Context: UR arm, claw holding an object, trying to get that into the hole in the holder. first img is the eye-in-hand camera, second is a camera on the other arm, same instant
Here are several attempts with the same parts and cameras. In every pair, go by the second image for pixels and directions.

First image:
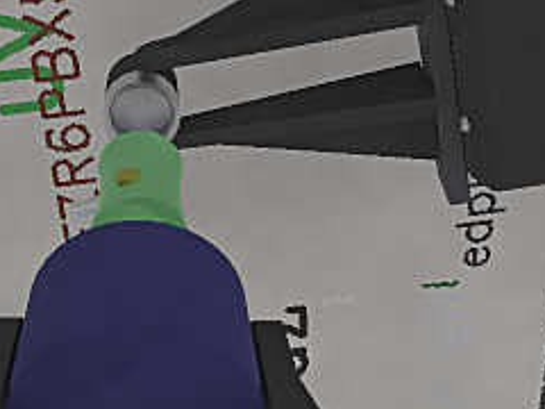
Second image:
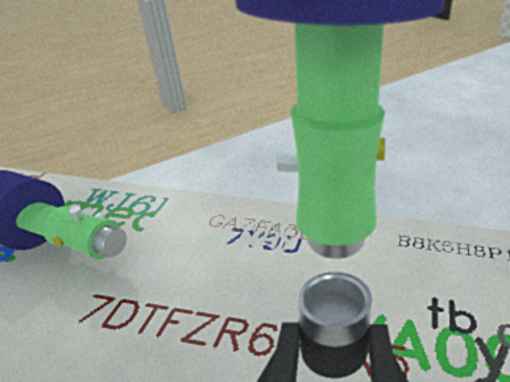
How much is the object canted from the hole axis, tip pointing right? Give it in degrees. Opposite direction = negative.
0
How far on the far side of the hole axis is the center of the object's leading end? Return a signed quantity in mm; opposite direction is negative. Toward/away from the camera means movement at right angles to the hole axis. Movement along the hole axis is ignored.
0.0
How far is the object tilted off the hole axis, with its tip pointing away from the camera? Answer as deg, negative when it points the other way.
0
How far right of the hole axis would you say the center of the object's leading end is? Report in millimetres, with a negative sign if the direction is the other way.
0.0
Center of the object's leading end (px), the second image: [335, 240]

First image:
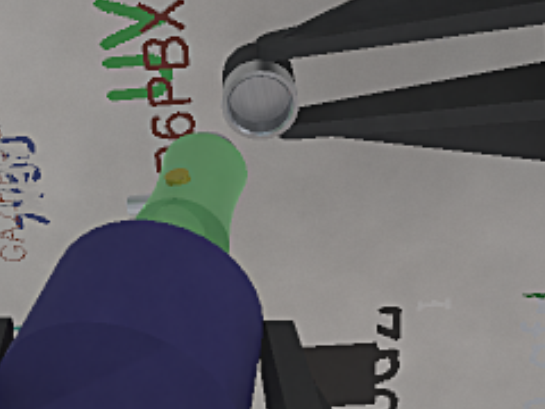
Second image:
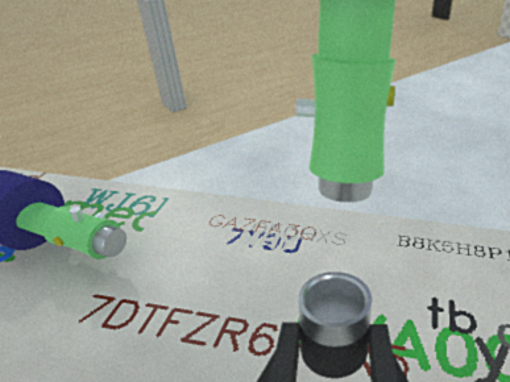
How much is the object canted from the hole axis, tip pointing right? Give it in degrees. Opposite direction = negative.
-2
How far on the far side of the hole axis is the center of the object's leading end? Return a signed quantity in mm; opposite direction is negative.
13.1
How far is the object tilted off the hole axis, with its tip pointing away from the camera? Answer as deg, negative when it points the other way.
-8
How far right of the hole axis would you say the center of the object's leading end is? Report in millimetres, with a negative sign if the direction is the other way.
2.2
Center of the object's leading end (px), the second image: [345, 191]

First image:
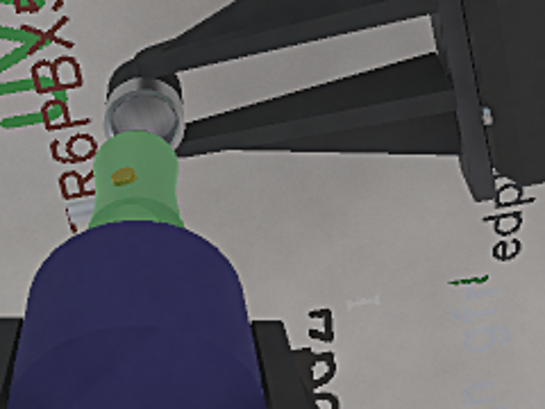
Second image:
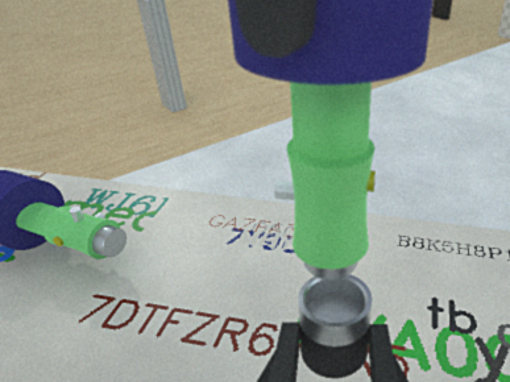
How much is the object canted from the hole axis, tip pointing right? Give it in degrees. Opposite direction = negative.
0
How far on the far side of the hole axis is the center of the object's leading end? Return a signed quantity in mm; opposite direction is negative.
2.6
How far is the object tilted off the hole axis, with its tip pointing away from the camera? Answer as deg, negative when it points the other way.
1
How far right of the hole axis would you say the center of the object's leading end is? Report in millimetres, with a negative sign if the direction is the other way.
-1.3
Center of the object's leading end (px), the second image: [330, 261]

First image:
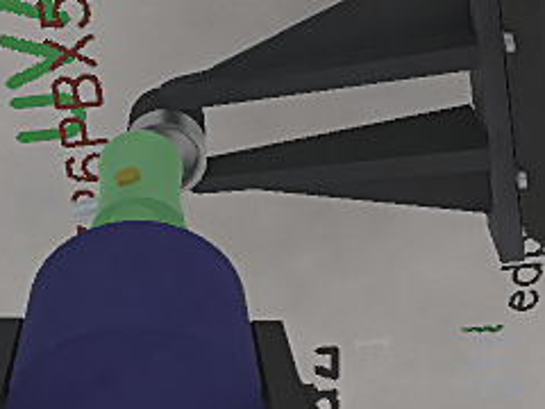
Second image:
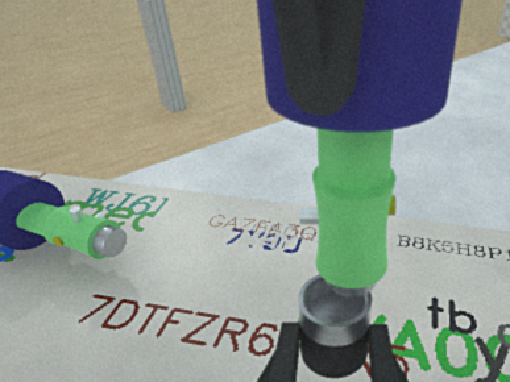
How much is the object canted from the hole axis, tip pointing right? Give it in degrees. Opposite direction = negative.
1
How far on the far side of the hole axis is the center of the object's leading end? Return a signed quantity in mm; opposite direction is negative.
4.9
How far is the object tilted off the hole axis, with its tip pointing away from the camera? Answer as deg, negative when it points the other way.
3
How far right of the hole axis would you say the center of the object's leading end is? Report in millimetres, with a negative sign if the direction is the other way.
4.6
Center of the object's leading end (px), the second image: [351, 278]

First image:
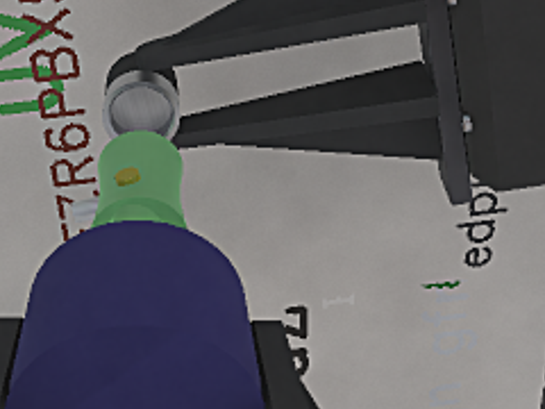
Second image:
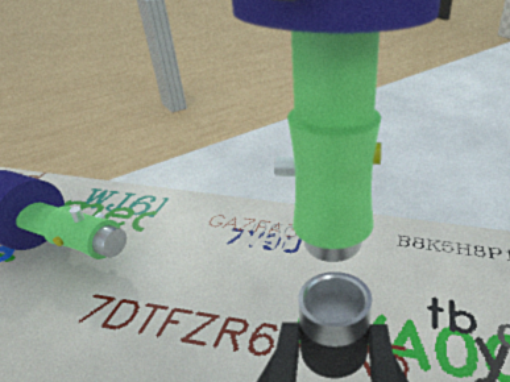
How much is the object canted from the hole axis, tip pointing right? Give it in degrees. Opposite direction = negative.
0
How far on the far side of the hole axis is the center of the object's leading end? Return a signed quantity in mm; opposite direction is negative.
0.1
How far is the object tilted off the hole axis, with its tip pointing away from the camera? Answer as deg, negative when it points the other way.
0
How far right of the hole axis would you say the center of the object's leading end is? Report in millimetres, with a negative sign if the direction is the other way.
-0.8
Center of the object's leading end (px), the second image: [333, 243]

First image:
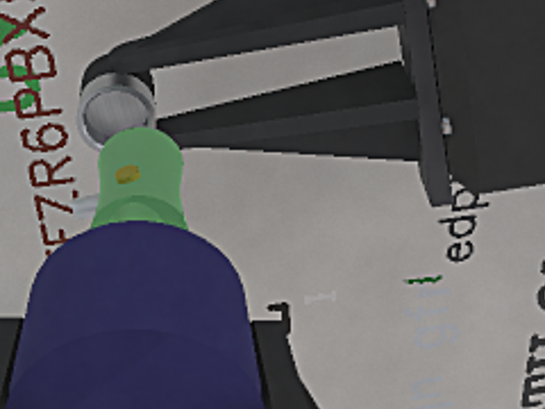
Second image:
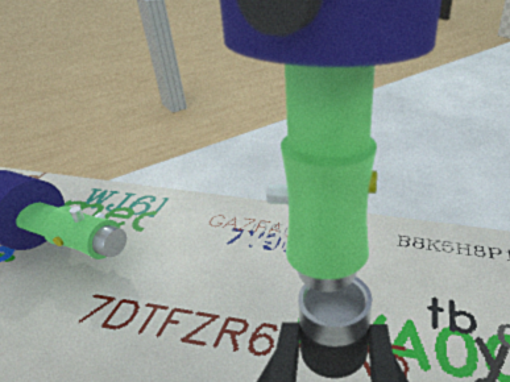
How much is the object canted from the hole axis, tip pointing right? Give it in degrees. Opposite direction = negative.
0
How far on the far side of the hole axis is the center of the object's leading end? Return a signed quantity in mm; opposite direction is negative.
-6.0
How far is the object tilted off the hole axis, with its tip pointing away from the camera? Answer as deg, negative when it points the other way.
-1
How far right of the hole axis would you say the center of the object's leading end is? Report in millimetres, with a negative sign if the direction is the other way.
-2.2
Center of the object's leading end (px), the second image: [327, 271]
